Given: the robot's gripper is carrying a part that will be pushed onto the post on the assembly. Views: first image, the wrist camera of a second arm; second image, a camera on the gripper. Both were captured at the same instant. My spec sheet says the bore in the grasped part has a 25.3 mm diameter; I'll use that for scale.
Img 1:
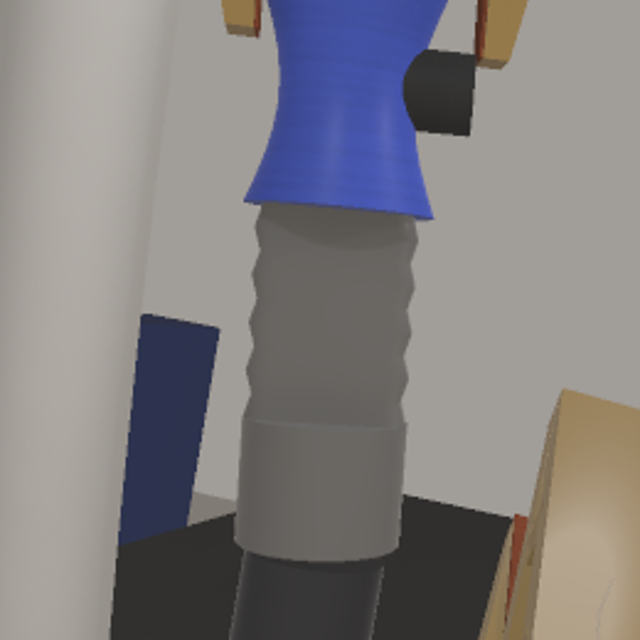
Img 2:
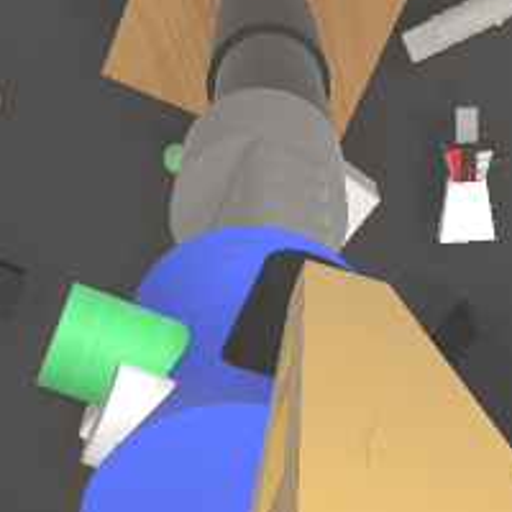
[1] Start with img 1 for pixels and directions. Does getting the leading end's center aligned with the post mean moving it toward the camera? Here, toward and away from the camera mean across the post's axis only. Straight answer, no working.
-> Yes

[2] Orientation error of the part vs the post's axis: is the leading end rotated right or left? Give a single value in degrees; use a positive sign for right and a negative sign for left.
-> +6

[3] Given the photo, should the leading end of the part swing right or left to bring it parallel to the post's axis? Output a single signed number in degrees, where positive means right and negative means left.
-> -6

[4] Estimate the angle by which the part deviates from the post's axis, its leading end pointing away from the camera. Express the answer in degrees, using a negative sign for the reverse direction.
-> 0
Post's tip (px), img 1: (315, 553)
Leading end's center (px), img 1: (317, 542)
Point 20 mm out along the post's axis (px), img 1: (336, 438)
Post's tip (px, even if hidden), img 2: (273, 167)
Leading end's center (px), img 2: (262, 165)
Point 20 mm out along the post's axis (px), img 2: (275, 204)
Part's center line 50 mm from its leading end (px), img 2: (253, 311)
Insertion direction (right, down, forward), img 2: [-0.02, -0.44, 0.90]
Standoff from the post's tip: 2 mm
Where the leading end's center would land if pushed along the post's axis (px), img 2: (262, 163)
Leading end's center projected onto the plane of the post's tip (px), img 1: (316, 550)

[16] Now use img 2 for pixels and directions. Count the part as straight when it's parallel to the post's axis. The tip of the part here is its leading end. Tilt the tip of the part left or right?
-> Left
